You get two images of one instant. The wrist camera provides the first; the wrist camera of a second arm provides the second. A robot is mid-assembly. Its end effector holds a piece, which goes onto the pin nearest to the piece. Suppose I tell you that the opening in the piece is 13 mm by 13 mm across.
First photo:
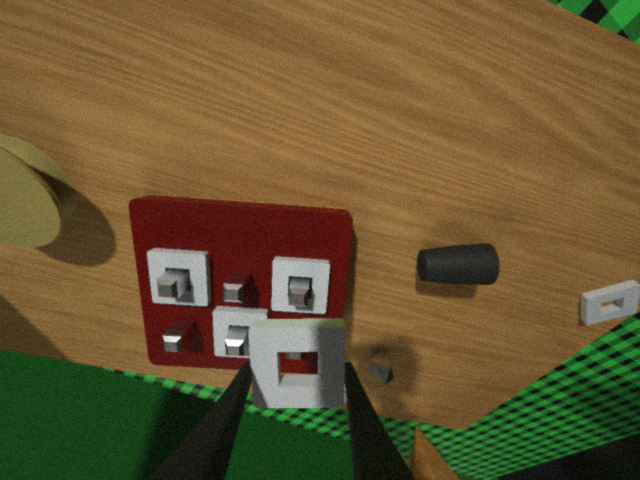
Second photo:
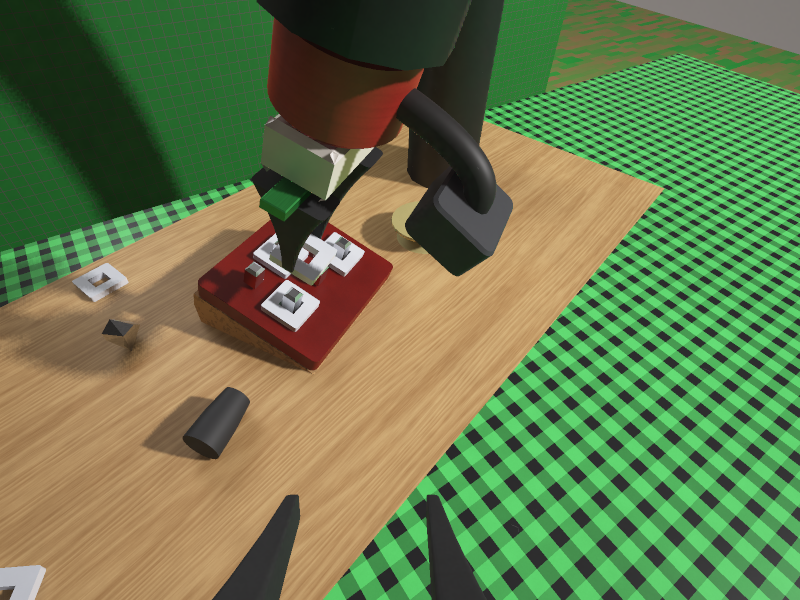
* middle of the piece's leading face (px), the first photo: (299, 358)
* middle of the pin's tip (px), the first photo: (298, 299)
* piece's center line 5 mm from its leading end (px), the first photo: (298, 368)
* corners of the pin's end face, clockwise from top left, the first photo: (292, 293), (304, 294), (303, 304), (291, 304)
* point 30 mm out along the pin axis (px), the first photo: (292, 335)
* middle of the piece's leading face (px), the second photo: (303, 257)
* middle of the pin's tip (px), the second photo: (293, 293)
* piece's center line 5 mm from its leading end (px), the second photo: (304, 252)
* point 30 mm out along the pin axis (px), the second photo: (300, 267)
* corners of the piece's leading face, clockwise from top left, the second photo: (295, 230), (335, 255), (311, 286), (267, 259)
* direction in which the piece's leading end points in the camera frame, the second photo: [-0.36, 0.52, 0.77]
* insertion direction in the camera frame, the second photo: [-0.31, 0.55, 0.77]
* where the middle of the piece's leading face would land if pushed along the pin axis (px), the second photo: (293, 298)
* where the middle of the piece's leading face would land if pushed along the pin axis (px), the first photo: (305, 295)
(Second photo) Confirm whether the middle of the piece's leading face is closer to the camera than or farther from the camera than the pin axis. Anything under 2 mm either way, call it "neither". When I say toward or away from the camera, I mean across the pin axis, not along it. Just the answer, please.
closer
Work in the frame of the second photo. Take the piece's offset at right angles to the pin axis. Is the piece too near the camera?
Yes
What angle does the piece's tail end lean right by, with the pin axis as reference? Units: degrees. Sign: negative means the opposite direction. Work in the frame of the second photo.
3
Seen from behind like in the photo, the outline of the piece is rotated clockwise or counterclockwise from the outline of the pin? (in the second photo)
counterclockwise
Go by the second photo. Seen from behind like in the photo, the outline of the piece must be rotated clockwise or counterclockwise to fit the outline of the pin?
clockwise
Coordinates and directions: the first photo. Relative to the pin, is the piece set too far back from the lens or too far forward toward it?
Too far forward toward the lens, 2 mm.
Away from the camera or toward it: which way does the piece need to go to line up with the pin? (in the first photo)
away
